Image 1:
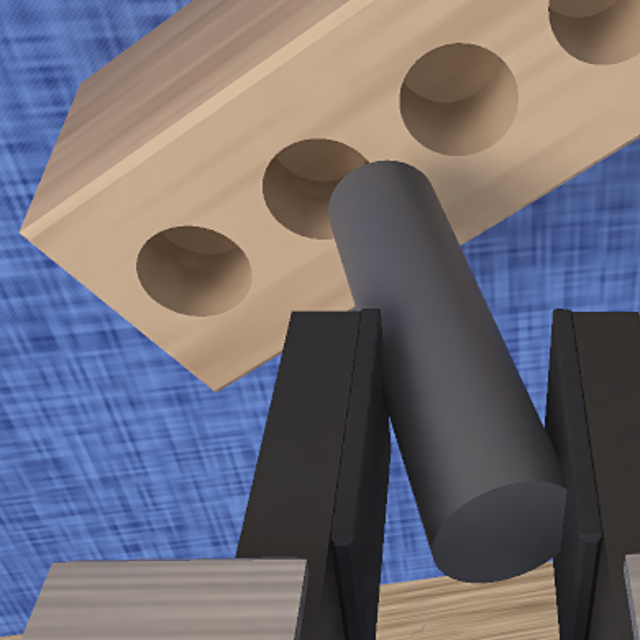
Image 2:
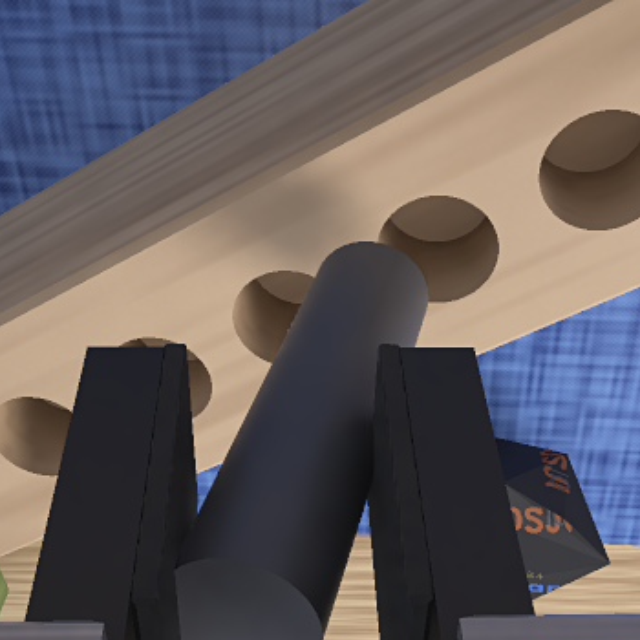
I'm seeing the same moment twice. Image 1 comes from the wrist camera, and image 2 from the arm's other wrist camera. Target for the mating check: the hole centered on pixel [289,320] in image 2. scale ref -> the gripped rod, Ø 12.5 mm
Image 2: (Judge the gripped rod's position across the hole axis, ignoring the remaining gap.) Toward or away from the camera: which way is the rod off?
Toward the camera

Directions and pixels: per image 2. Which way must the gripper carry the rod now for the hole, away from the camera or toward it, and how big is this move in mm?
Away from the camera, 10 mm.

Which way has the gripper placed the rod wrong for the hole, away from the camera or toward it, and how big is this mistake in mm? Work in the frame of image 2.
Toward the camera, 10 mm.

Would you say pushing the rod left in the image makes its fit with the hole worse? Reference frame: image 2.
No

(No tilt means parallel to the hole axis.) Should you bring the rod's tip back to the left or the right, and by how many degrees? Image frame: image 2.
The left, 9°

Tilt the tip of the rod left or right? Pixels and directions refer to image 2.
Left

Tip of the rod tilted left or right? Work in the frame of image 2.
Right
